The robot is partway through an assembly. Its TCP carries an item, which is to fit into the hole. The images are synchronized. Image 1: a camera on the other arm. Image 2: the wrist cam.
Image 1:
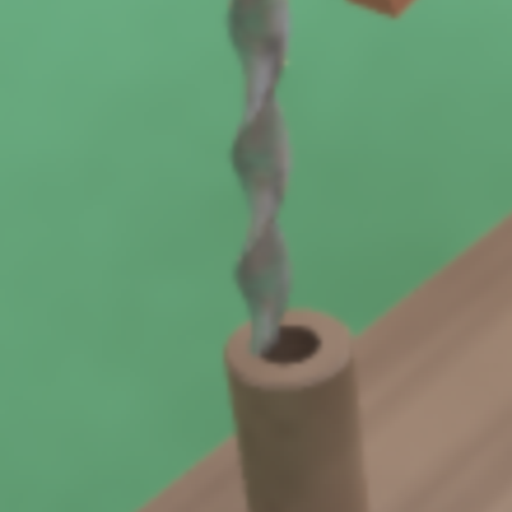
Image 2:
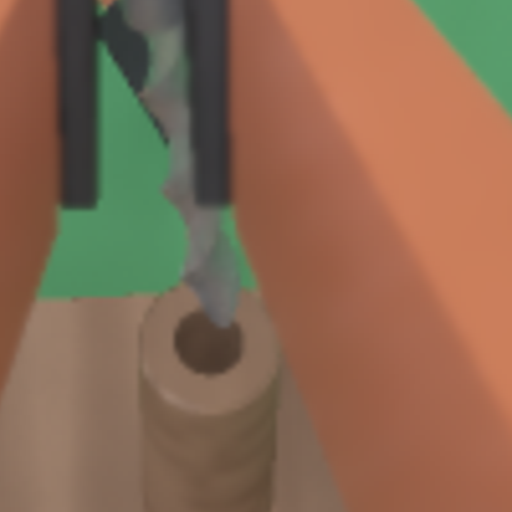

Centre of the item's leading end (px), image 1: [263, 339]
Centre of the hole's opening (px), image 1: [288, 344]
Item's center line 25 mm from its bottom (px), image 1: [258, 65]
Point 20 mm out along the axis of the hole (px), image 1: [260, 127]
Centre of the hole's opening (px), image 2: [209, 341]
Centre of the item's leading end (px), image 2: [214, 302]
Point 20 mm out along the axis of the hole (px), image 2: [210, 180]
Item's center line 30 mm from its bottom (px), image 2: [166, 57]
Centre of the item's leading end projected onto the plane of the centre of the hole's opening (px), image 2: [214, 314]
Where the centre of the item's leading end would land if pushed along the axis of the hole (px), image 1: [265, 355]
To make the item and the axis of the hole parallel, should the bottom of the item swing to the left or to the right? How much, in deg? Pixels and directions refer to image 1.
Right, 5.3 degrees
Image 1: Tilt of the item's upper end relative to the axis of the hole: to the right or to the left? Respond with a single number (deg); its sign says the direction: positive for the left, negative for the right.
-5.3
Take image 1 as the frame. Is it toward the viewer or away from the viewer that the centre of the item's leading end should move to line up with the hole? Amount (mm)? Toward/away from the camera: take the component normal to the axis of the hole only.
Away, 1.0 mm
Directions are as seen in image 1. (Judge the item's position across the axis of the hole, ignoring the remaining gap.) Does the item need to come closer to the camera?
No.
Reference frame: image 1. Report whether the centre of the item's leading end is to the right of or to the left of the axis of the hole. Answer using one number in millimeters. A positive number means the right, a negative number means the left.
-1.9
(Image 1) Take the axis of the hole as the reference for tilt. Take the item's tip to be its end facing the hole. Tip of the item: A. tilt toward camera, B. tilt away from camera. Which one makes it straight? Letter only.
A
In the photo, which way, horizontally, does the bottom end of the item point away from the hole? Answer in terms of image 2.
Right
